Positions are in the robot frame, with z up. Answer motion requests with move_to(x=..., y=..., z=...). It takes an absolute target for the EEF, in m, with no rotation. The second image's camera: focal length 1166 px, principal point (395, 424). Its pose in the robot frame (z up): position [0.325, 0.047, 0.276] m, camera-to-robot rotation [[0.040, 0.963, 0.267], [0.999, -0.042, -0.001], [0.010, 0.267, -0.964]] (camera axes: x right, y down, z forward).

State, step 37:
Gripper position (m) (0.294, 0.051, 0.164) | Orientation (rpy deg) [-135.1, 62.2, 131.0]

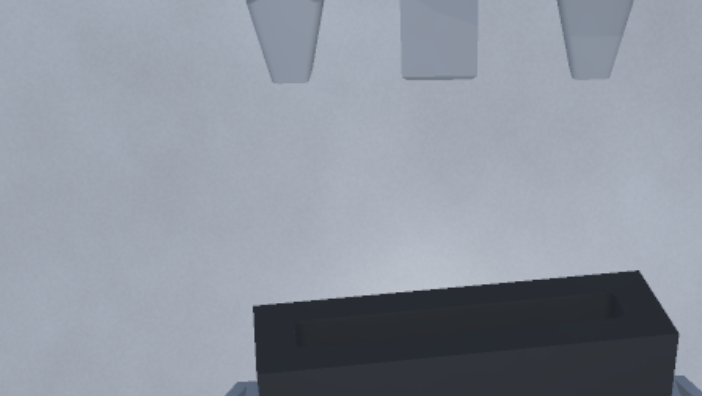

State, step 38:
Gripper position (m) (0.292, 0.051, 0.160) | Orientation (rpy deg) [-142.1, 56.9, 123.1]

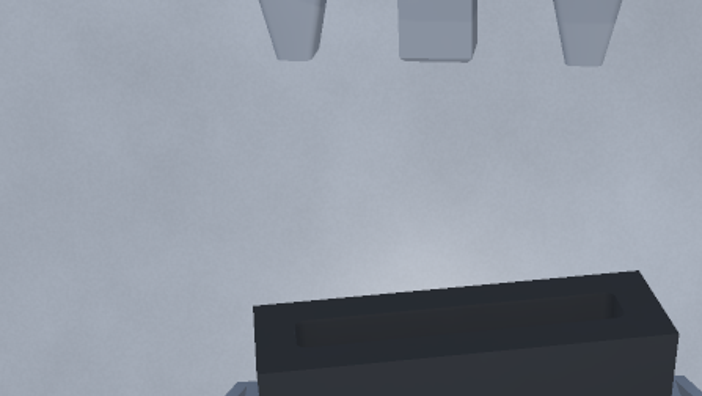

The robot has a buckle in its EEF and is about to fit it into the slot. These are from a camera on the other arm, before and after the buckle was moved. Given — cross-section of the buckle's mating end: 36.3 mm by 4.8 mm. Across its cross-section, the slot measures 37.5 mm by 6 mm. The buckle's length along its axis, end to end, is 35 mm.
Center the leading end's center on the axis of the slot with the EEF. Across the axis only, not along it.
move_to(x=0.293, y=0.053, z=0.162)
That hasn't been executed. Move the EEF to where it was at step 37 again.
move_to(x=0.294, y=0.051, z=0.164)
